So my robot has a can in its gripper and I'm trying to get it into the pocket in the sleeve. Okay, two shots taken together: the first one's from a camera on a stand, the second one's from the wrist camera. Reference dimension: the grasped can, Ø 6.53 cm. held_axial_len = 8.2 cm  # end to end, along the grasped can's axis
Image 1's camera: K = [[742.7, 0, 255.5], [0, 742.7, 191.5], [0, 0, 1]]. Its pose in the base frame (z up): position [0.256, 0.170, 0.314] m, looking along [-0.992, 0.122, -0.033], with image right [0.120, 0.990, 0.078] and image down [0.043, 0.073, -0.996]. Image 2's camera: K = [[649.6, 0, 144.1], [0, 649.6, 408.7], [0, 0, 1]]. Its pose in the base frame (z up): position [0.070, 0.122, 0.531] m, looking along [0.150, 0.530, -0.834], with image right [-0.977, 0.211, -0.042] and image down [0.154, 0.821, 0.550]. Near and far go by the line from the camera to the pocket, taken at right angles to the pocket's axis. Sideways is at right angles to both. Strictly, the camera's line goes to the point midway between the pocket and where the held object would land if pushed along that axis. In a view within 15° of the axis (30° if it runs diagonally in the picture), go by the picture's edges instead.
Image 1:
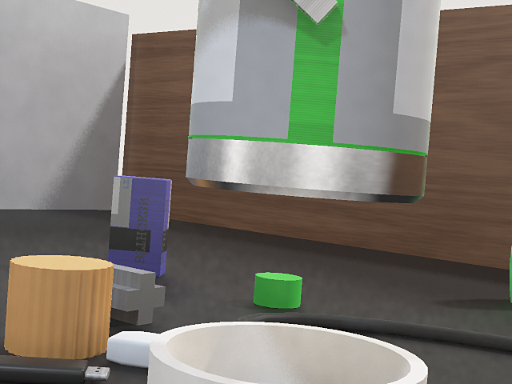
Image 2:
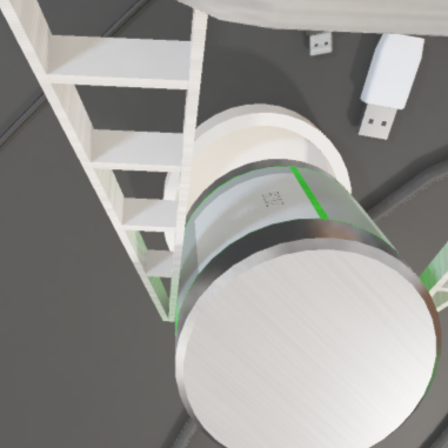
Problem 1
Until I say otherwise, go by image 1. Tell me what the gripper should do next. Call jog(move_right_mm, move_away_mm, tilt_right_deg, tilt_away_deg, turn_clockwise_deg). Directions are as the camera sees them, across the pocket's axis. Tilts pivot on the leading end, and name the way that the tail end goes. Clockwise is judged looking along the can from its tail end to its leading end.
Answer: jog(-0.7, 0.0, 0, 0, 0)
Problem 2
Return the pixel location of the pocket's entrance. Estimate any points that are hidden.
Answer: [287, 352]
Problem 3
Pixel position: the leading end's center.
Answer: [303, 193]
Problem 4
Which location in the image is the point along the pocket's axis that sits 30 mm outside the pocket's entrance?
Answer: [296, 245]
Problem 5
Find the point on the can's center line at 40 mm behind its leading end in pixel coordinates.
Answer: [314, 48]
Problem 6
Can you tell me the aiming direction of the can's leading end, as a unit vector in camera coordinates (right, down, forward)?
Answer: [-0.08, 1.00, 0.03]
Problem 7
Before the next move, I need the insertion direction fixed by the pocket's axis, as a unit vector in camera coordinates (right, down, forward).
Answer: [-0.08, 1.00, 0.03]
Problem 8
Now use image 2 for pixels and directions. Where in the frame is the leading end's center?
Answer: [268, 253]
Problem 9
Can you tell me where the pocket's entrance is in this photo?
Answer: [255, 214]
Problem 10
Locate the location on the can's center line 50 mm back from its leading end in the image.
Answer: [288, 314]
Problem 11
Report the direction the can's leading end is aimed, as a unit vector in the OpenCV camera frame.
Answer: [0.04, -0.55, 0.83]
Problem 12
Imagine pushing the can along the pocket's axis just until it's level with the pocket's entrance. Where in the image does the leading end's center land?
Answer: [255, 215]
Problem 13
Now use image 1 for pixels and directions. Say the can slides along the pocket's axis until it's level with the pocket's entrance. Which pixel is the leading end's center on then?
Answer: [290, 352]
